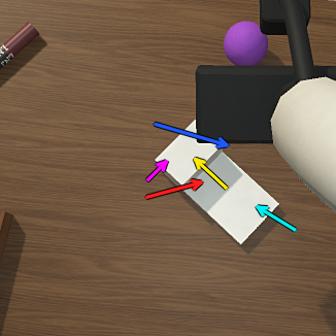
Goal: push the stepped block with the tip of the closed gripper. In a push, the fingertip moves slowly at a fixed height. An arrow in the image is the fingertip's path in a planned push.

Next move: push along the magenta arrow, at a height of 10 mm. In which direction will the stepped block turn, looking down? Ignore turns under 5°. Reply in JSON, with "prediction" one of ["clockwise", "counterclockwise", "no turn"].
{"prediction": "clockwise"}
